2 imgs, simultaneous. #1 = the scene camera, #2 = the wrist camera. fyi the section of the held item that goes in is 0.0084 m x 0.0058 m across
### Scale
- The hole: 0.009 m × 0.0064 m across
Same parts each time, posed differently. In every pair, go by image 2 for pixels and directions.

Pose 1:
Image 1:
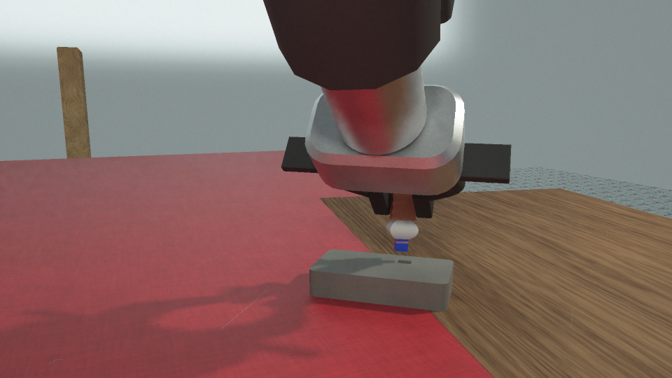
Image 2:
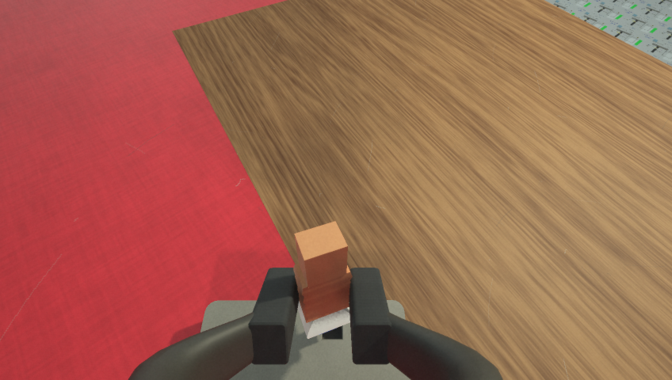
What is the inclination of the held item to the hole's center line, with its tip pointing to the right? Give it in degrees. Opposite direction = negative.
0
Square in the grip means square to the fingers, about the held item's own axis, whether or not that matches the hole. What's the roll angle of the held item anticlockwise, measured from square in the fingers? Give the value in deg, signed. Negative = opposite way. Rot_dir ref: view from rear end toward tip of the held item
21
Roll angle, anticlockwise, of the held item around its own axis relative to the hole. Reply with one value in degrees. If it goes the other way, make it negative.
21
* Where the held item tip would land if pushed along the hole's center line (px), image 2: [326, 329]

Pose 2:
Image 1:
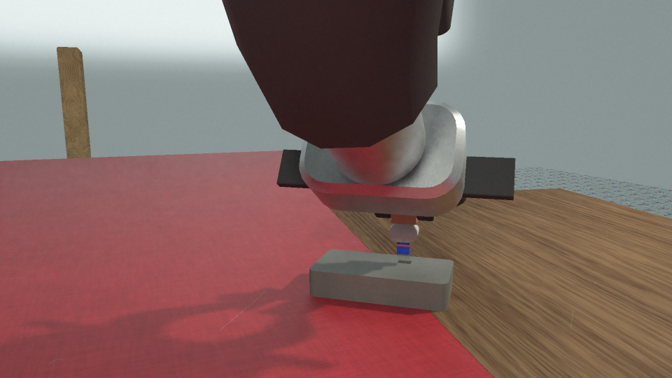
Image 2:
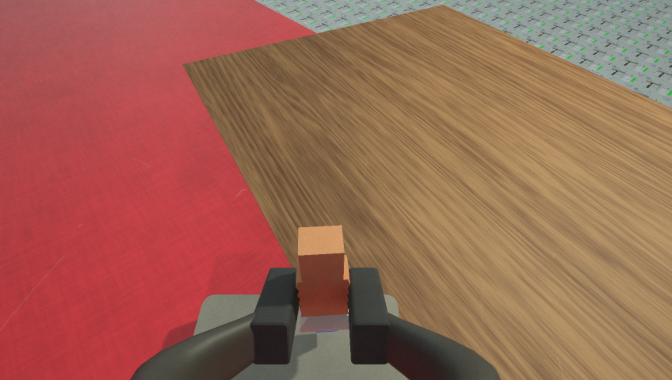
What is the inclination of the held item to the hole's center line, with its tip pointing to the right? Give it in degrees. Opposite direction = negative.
0
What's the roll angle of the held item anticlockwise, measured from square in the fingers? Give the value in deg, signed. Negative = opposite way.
4
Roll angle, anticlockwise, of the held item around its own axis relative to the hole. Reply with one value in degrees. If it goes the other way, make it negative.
4
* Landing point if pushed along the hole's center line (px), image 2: [325, 332]

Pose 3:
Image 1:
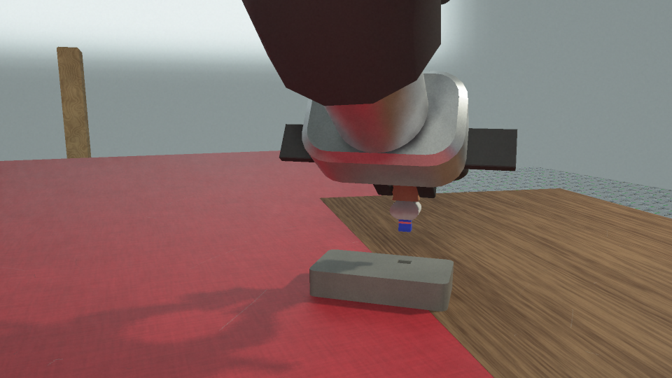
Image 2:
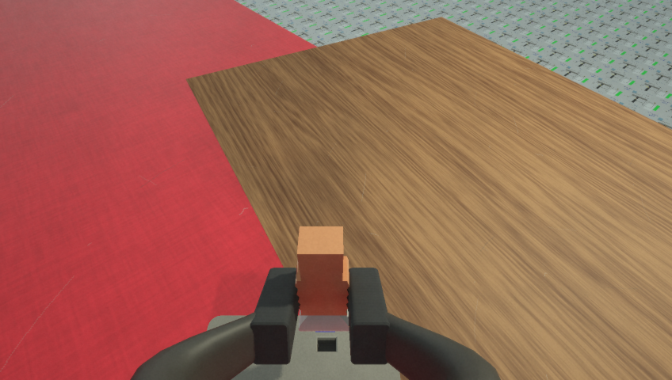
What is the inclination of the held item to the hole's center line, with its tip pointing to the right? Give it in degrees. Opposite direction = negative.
0
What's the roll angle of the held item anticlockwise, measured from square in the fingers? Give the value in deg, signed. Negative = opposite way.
0
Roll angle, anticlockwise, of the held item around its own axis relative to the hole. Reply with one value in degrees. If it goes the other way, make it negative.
0
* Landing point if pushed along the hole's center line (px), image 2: [326, 344]

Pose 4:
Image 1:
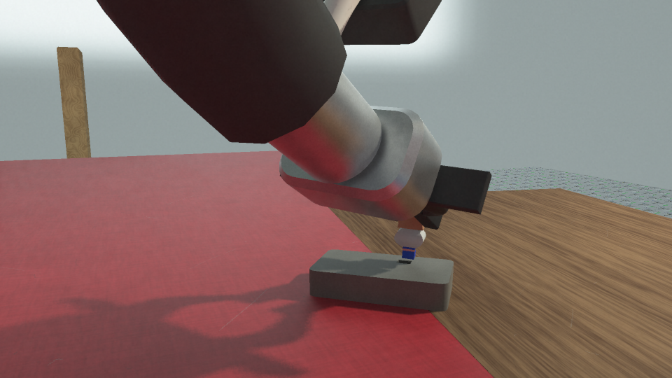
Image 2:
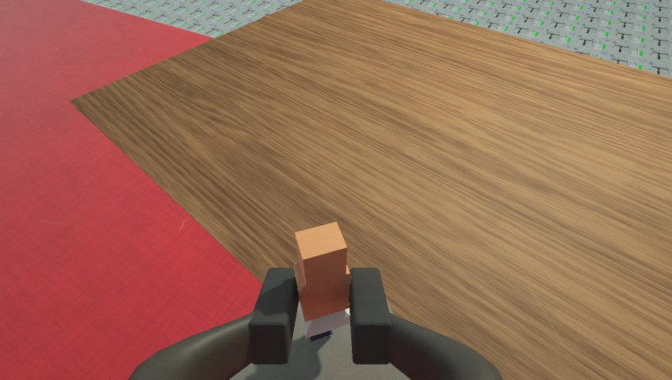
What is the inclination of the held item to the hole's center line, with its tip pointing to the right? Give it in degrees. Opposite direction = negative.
-3
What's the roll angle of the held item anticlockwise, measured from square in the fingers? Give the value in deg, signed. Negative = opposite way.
18
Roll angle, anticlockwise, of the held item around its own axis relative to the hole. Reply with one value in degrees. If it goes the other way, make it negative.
0
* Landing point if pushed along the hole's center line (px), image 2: [325, 328]
